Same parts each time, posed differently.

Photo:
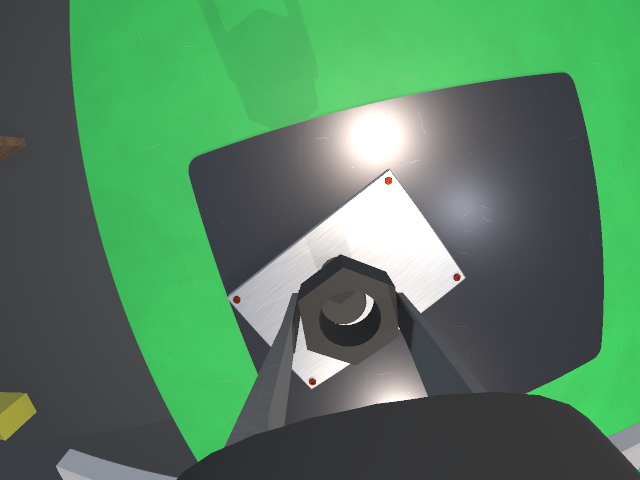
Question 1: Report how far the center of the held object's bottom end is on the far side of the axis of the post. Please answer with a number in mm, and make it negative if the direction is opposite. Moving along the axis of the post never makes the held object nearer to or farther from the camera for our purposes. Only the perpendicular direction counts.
-5.5
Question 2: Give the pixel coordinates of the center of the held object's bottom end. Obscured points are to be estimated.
(346, 300)
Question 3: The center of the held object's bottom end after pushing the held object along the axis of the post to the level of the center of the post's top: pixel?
(344, 292)

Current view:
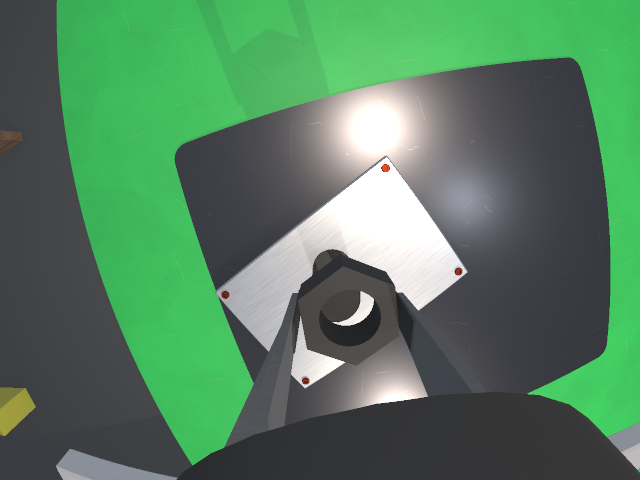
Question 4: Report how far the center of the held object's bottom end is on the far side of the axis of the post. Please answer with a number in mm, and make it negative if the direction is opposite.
1.3
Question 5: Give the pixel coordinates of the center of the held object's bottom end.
(346, 300)
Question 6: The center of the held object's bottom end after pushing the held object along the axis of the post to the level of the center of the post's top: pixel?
(346, 300)

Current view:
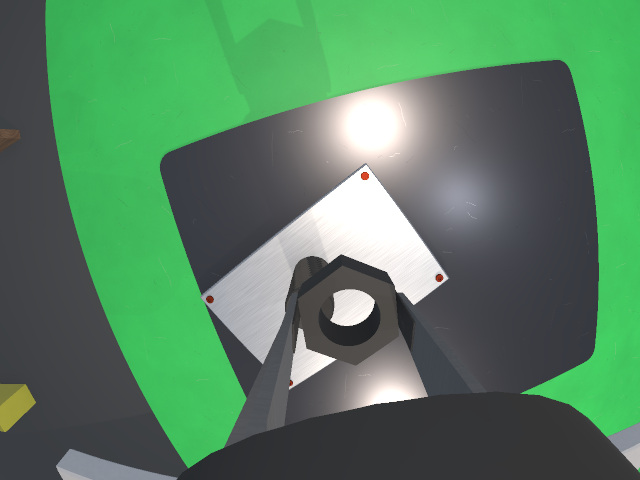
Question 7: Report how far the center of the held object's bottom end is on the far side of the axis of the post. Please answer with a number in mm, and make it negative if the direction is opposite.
-4.6
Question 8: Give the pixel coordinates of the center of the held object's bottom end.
(347, 301)
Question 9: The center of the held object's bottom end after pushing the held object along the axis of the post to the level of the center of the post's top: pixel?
(346, 298)

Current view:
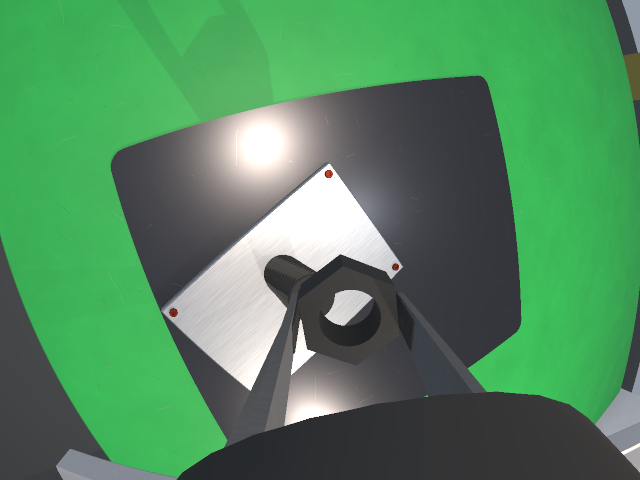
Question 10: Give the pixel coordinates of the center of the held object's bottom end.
(346, 300)
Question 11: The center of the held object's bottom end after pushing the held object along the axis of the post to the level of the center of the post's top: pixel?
(338, 295)

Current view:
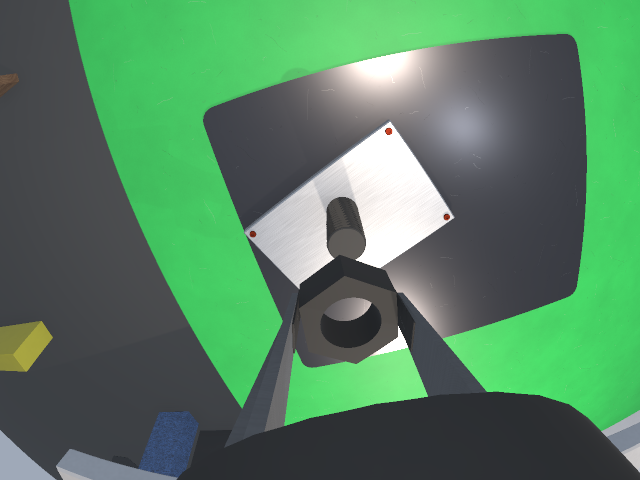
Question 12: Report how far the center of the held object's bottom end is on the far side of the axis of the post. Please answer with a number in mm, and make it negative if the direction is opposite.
-1.2
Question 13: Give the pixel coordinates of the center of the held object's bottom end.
(345, 298)
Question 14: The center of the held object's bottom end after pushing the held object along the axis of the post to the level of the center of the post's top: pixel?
(340, 244)

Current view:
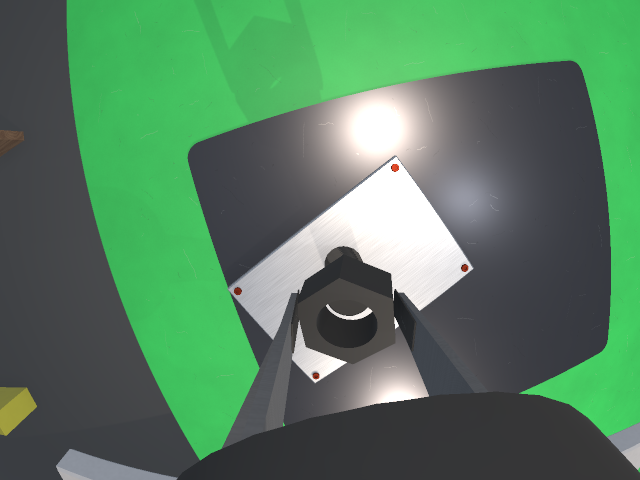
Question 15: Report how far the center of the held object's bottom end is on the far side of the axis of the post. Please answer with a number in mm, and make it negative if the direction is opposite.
-0.3
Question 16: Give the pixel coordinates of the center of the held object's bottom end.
(350, 297)
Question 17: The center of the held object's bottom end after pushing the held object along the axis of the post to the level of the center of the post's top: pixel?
(349, 293)

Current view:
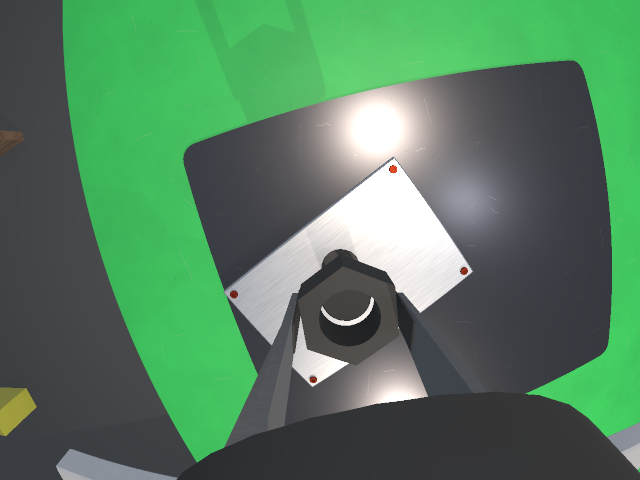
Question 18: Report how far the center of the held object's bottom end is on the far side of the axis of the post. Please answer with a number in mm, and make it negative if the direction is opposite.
0.0
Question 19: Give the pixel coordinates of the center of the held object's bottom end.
(346, 300)
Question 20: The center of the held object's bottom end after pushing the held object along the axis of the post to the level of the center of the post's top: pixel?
(346, 298)

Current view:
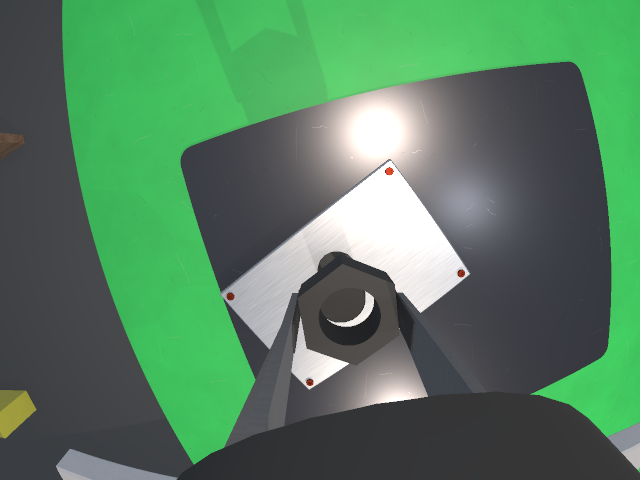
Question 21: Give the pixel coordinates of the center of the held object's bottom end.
(346, 301)
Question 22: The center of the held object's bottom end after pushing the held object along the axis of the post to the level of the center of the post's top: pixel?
(346, 299)
